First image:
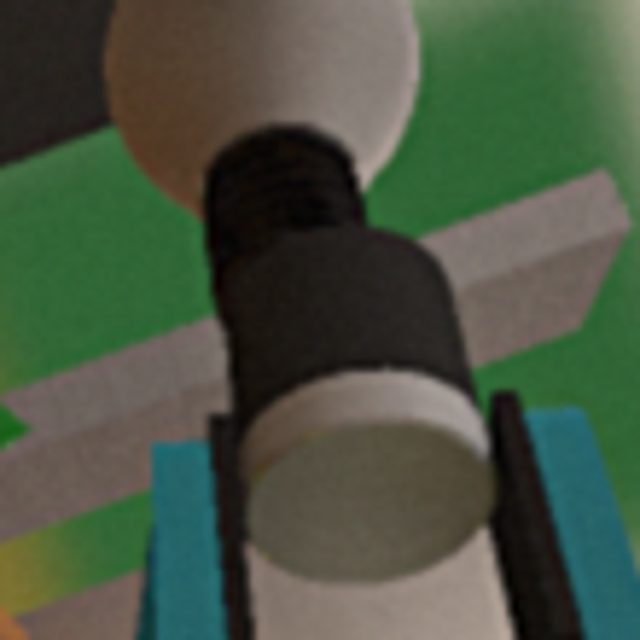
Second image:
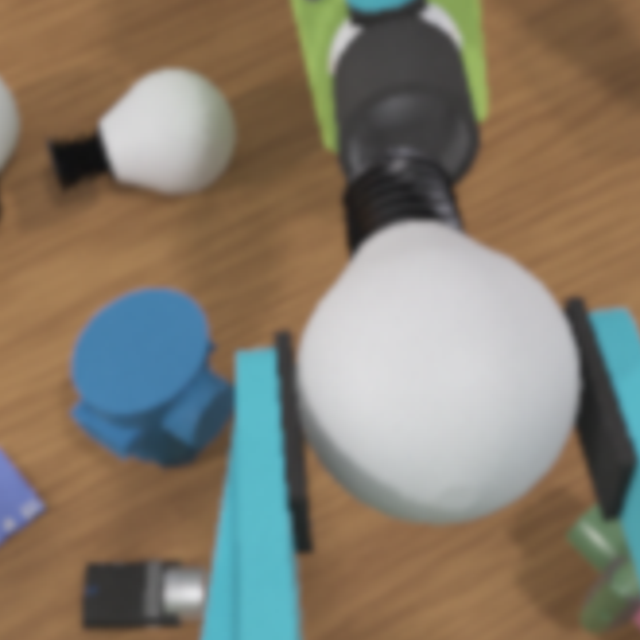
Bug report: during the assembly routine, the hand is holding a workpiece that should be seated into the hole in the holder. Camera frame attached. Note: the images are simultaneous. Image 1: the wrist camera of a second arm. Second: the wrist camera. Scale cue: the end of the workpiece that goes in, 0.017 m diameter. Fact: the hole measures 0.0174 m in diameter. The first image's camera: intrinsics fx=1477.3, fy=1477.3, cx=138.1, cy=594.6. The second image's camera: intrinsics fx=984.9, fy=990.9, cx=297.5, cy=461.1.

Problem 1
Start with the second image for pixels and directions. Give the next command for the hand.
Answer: Tilt the workpiece's back end 2° to the left, pivoting on its leading end. Shift the workpiece 3 mm to the right and 3 mm nearer to the camera. Then guide it straight in.

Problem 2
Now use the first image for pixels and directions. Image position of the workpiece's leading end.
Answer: (297, 303)

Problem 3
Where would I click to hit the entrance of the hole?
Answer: (338, 317)

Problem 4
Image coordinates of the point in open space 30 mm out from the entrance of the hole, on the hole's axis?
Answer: (307, 127)

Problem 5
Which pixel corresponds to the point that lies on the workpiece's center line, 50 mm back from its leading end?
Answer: (251, 5)

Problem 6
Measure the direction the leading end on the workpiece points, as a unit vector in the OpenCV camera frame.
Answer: [0.05, 0.81, -0.58]

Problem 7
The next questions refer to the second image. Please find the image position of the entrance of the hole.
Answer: (408, 147)

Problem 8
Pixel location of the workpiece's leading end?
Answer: (396, 193)

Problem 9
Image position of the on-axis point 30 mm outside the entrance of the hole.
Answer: (429, 285)

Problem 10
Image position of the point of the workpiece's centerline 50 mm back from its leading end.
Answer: (450, 461)

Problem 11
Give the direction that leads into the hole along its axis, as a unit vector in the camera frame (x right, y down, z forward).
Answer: [-0.02, -0.79, 0.61]

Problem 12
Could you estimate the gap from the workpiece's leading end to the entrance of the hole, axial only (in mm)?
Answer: 6 mm

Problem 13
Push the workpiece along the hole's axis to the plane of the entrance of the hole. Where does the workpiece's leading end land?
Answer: (393, 169)

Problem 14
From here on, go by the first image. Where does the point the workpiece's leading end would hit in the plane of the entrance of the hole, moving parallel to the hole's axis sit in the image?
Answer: (302, 342)
